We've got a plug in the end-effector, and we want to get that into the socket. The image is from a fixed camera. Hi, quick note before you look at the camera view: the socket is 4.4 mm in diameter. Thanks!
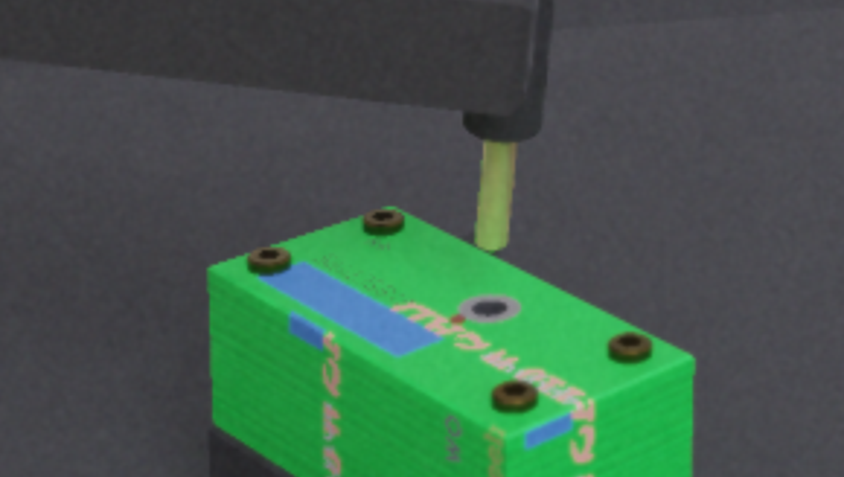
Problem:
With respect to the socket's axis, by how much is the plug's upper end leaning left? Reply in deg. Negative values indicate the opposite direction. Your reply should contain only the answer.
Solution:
-4

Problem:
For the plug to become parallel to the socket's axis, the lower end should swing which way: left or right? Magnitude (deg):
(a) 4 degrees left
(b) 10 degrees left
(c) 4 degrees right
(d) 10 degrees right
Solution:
c

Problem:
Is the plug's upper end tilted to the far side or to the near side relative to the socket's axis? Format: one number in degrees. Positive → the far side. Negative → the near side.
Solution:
-10

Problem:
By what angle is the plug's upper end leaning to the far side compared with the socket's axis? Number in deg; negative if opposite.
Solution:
-10
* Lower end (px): (490,244)
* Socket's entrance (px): (489,308)
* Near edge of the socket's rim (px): (489,316)
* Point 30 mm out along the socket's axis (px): (489,84)
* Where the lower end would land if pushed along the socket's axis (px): (491,308)
